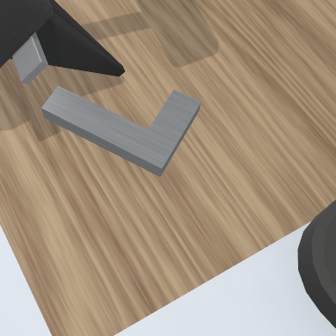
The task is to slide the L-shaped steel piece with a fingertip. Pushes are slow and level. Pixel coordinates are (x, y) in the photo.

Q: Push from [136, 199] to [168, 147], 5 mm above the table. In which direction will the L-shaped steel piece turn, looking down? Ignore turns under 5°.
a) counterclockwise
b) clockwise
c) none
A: a
